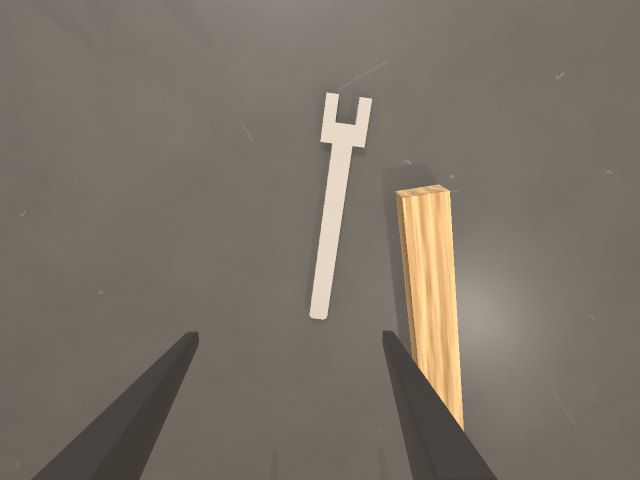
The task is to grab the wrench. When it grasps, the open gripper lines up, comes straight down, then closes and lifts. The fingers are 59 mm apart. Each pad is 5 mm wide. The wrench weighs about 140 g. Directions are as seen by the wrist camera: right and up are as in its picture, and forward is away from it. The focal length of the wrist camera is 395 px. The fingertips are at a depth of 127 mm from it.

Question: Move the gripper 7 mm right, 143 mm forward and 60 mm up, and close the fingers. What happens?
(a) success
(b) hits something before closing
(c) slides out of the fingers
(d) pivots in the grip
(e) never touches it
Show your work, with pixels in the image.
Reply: Open fingertips: (272, 197) and (359, 196)
Their height above the table: 2 mm
Way in: clear.
The fingers overlap it by 5 mm from their tips.
Width at the pads: 12 mm
Once gripped, the pads press on it head-on.
Weight: about 140 g
Center of mass: (333, 205), 6 mm horizontally from the middle of where it's gripped
The pads can hold that.
Answer: a

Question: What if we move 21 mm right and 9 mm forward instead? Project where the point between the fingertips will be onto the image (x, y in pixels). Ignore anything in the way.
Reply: (353, 330)

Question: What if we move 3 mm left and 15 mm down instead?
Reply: (282, 384)
